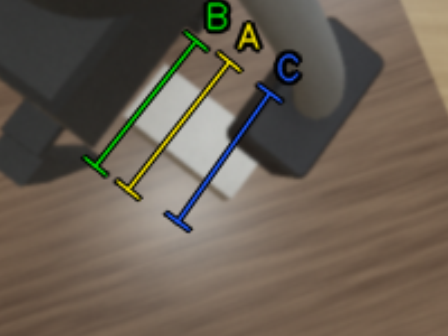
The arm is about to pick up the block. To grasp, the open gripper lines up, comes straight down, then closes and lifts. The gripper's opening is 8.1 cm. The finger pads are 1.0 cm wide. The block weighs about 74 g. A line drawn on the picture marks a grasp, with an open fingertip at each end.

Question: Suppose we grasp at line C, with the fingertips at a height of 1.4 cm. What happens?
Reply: It's held firmly, and lifts cleanly.
